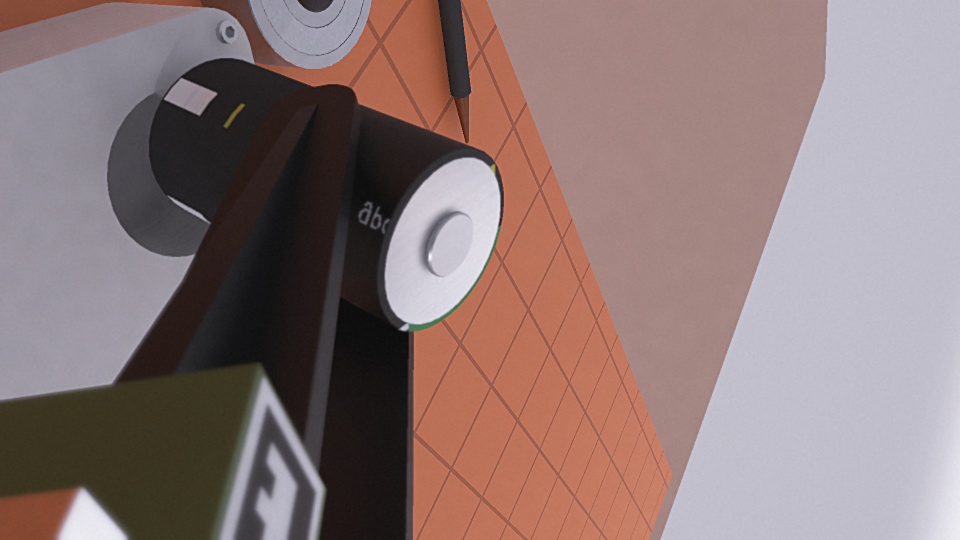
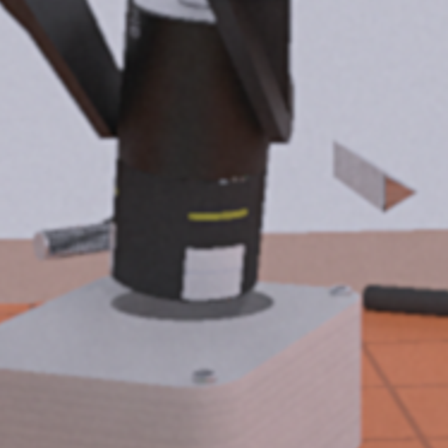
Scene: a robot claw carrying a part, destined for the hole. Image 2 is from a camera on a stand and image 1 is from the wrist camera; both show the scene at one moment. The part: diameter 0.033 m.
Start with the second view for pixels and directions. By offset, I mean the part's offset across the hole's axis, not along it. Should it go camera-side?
Yes.
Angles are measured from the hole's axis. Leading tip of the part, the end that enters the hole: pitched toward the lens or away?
Away
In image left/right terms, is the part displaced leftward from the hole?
Yes
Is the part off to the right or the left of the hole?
It's off to the left.
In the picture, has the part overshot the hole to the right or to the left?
It has overshot to the left.
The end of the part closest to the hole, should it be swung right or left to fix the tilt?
It should be swung right.
